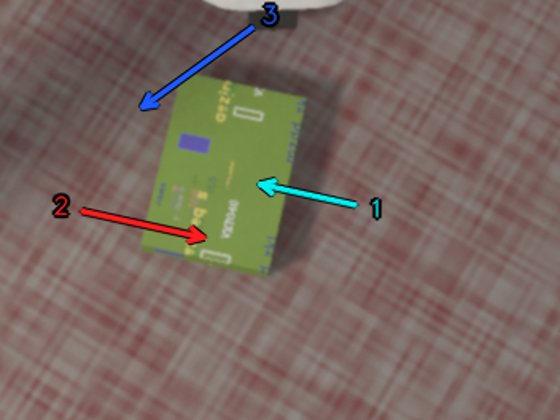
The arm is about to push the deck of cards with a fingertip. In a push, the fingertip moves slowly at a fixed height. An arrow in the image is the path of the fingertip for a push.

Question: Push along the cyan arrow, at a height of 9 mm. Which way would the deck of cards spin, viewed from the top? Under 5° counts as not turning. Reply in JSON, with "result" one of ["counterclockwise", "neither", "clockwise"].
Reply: {"result": "neither"}
